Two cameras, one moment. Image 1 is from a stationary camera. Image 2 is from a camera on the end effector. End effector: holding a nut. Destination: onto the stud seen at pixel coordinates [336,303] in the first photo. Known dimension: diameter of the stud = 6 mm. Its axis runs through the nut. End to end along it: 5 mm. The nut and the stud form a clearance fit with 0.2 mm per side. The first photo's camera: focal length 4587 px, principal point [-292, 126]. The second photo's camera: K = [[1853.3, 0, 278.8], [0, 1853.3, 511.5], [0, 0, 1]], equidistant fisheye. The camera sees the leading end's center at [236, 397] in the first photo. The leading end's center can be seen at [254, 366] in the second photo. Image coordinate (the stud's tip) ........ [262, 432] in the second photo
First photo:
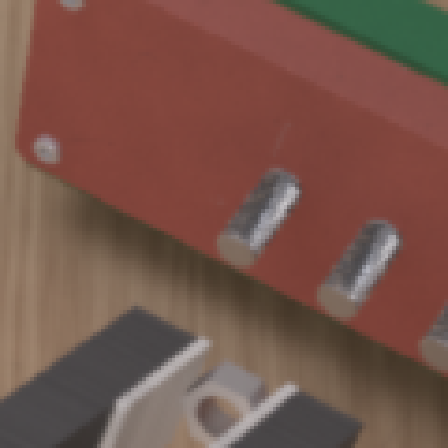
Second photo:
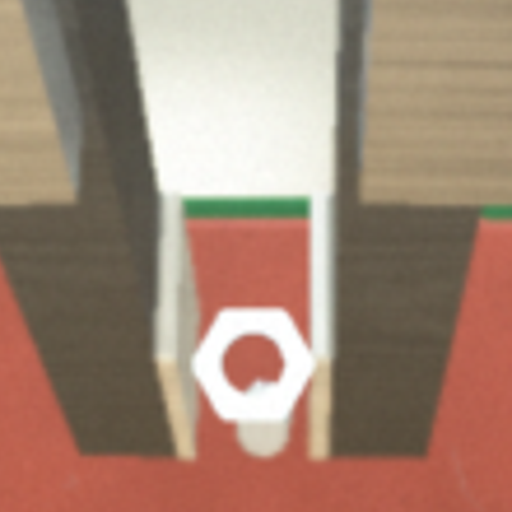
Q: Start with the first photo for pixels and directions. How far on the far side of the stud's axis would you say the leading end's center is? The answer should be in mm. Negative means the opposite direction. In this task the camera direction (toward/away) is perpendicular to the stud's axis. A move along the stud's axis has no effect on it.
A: -13.3
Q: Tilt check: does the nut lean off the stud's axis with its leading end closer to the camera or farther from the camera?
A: Farther
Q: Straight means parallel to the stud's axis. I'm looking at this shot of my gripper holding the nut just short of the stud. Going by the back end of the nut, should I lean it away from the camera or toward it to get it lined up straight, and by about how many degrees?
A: Away from the camera, 14°
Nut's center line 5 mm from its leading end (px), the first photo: [219, 417]
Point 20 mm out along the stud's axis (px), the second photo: [258, 476]
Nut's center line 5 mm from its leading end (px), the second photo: [253, 364]
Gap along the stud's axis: 31.0 mm
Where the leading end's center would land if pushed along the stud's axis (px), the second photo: [262, 313]
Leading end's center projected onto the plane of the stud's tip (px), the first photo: [351, 238]
